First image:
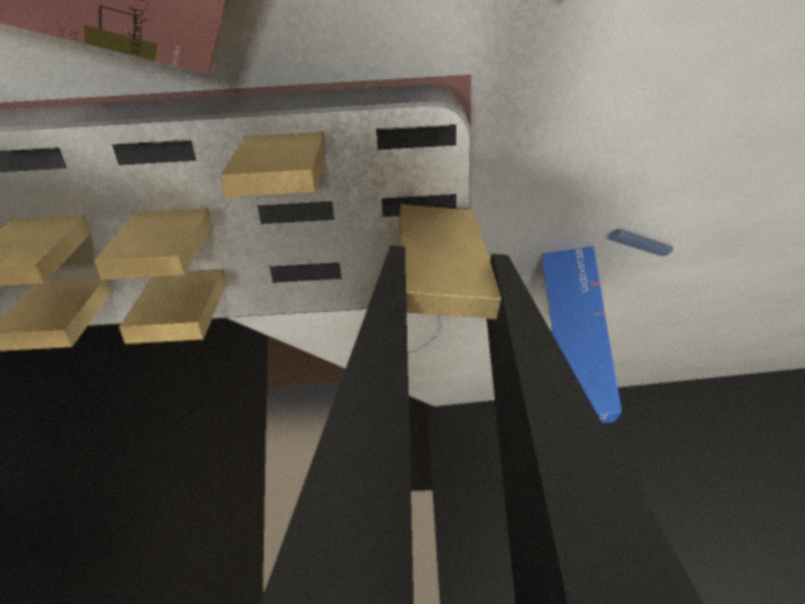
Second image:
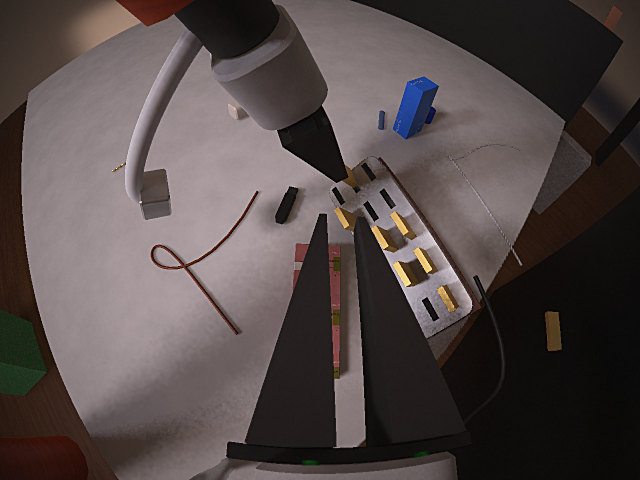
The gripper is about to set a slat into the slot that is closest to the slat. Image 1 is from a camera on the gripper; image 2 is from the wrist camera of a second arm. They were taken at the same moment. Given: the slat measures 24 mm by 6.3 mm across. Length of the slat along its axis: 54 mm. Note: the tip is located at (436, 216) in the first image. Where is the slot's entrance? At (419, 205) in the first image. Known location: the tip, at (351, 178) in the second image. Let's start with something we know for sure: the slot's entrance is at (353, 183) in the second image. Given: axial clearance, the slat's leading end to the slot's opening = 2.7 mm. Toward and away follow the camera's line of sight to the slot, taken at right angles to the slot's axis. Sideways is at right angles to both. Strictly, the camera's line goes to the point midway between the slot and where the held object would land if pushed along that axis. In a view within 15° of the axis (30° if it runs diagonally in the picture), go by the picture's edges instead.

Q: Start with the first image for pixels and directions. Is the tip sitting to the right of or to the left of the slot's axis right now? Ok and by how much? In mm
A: 5.0 mm right

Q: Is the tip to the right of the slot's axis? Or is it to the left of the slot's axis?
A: right

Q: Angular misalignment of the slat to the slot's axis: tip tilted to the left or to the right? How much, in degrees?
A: 0°

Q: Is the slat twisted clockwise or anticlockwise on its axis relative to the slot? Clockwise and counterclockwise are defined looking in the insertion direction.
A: clockwise

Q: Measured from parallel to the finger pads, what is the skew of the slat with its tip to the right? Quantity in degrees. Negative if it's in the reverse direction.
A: 0

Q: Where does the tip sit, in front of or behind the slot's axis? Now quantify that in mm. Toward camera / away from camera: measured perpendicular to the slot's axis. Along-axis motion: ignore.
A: 3.4 mm behind

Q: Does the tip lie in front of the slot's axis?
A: no

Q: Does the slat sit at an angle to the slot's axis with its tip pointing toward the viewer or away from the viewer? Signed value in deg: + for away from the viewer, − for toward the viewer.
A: 0
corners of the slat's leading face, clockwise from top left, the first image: (400, 204), (474, 210), (470, 227), (398, 221)
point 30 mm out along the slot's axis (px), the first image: (424, 247)
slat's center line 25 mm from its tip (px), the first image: (442, 252)
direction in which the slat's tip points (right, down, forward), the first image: [-0.03, -0.54, 0.84]
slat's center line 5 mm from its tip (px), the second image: (349, 176)
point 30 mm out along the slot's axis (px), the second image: (341, 175)
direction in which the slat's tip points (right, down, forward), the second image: [0.53, 0.13, 0.84]
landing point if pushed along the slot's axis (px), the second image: (352, 178)
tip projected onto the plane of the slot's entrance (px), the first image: (435, 212)
